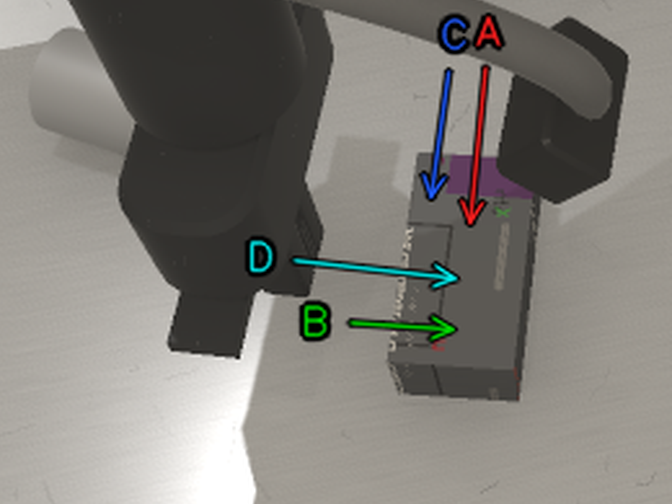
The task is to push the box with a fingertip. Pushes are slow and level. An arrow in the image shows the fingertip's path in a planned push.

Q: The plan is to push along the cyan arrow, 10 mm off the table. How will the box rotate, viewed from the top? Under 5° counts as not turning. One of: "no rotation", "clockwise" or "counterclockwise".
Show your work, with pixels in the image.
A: The push goes from (294, 260) to (454, 278).
In the image, it goes mostly right.
The center of mass is at (467, 276).
The push's line passes through the center of mass.
Pushing right, through the center of mass, slides it with almost no turn.
Answer: no rotation
